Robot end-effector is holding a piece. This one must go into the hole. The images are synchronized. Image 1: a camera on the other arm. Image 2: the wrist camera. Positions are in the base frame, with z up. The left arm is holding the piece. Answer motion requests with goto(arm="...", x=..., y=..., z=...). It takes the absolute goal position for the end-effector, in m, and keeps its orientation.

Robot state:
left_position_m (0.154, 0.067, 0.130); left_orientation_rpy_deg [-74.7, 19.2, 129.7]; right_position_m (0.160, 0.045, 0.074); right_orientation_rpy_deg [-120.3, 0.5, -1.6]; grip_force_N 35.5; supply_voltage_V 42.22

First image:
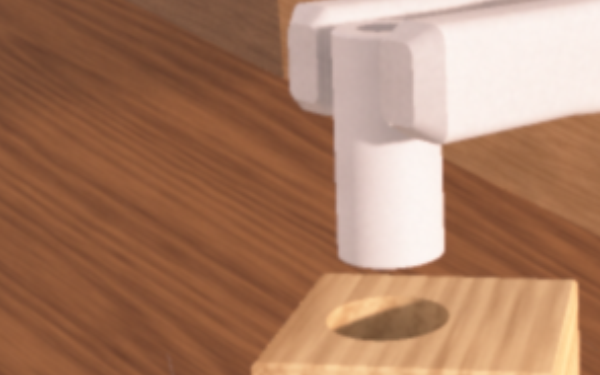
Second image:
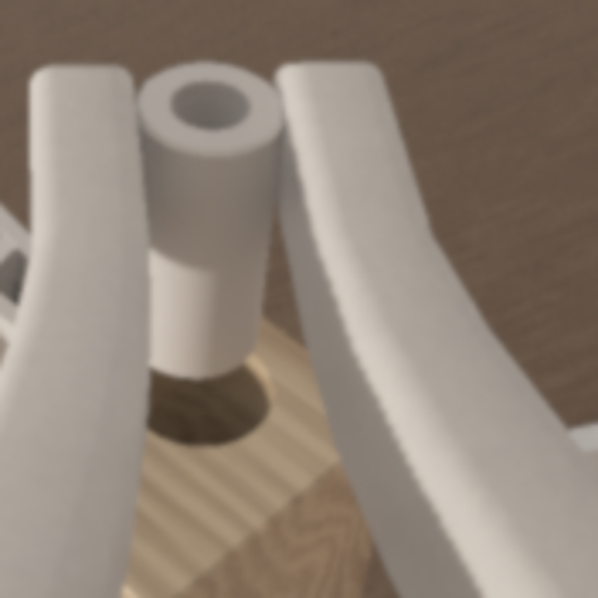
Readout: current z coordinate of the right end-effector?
0.074

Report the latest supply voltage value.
42.22 V
